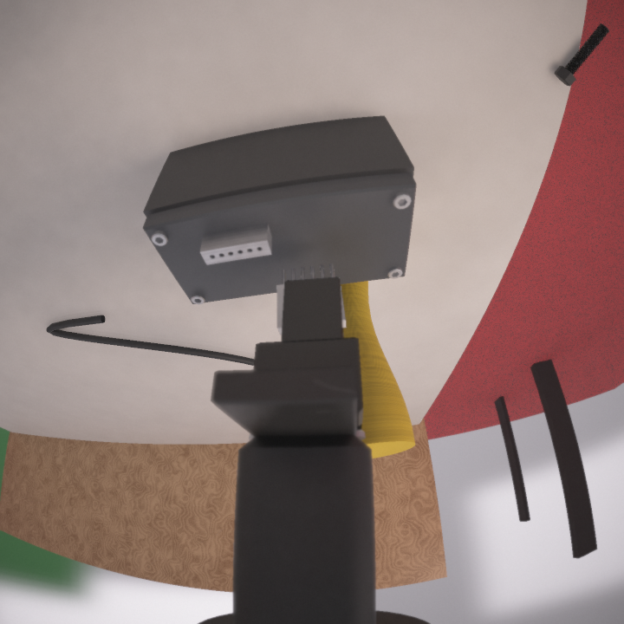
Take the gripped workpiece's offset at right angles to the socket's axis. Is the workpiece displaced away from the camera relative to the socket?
Yes
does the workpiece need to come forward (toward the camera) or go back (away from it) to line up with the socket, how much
forward, 6 mm
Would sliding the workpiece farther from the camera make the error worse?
Yes
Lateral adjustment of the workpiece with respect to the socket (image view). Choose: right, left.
Left
